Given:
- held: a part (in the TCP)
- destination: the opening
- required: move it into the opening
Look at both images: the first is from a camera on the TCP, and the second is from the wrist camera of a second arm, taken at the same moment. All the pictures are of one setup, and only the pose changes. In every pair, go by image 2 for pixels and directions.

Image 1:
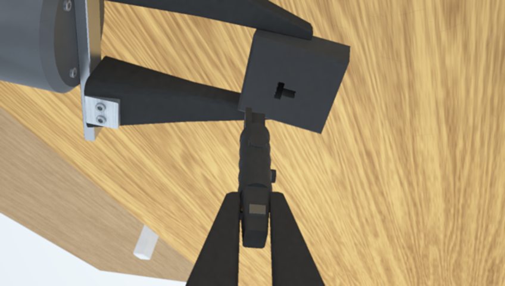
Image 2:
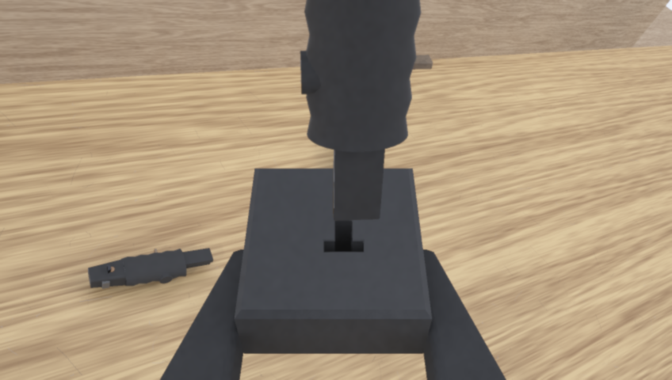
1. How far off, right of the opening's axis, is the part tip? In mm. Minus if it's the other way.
2
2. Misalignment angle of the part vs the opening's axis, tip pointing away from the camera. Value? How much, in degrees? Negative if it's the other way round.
-12
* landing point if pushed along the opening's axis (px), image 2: (351, 271)

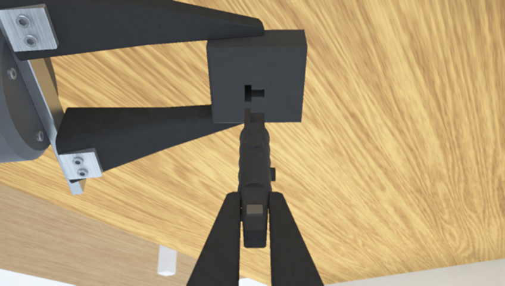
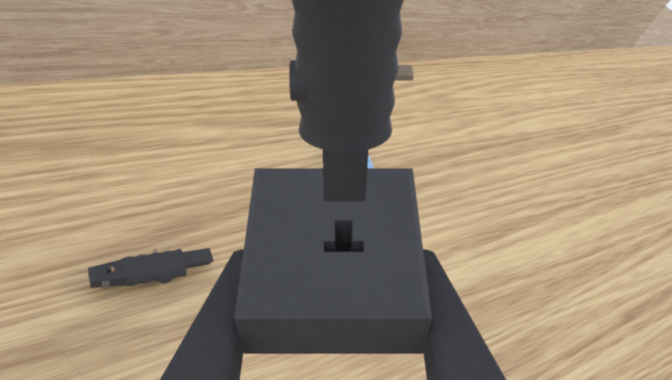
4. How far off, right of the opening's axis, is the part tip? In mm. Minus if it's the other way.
0
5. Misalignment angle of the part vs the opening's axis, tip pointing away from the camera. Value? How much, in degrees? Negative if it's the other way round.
0
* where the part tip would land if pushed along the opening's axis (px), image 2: (343, 235)

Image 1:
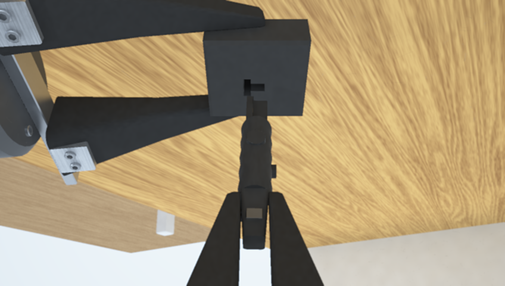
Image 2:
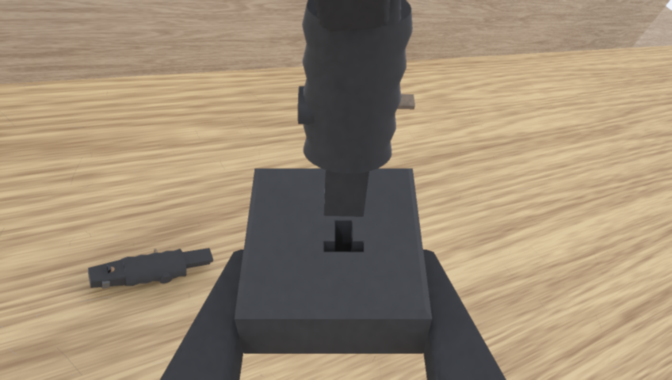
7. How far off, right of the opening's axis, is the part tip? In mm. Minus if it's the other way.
0
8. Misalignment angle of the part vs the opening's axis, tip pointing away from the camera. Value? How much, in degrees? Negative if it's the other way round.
1
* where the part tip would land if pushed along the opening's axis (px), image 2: (343, 231)

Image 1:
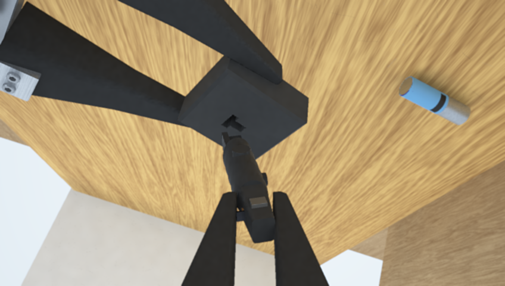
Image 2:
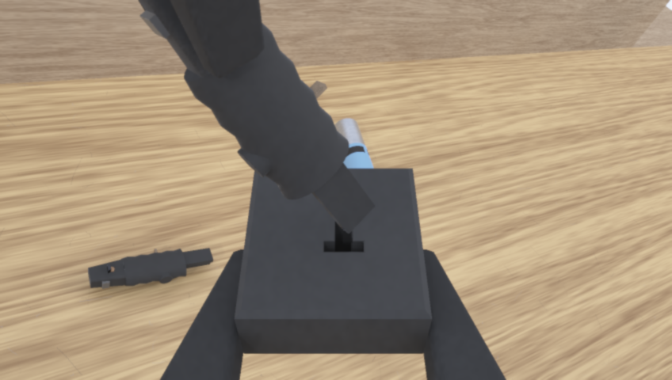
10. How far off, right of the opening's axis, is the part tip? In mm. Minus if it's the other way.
2
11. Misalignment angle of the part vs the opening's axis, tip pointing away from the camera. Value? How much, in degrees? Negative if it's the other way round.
-1
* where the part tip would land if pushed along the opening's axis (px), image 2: (350, 233)

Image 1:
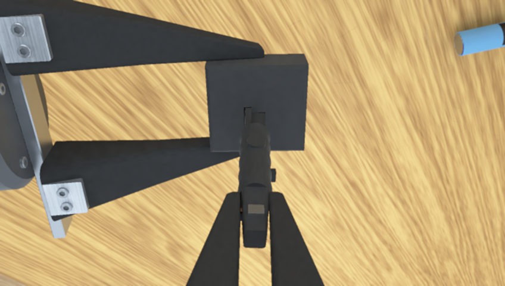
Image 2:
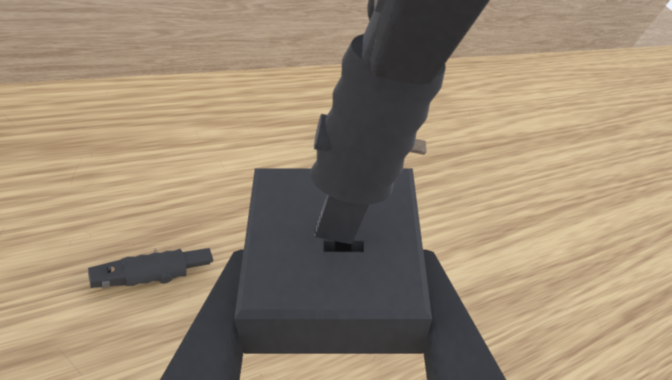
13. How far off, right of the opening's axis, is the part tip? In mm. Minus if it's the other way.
-2
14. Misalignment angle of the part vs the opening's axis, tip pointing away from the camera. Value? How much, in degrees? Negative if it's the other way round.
1
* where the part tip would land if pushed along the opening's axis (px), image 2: (334, 235)
